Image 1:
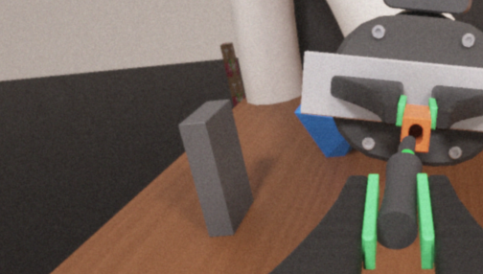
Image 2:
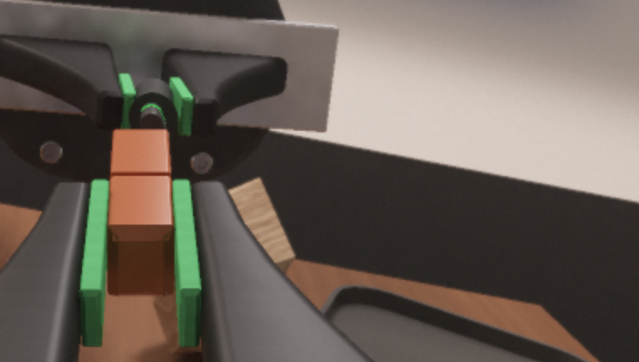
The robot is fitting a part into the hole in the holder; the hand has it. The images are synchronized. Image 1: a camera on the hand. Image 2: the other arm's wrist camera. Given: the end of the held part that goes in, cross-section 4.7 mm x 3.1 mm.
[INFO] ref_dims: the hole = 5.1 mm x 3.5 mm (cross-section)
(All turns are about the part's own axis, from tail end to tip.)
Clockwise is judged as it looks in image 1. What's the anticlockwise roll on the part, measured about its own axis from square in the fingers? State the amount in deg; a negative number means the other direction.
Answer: -27

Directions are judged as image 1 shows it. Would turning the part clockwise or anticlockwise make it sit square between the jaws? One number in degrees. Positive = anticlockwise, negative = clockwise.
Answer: +27

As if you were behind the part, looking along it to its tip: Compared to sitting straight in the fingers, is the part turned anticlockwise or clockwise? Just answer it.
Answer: Clockwise

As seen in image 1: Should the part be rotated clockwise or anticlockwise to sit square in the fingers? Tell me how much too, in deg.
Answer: Anticlockwise, 27°
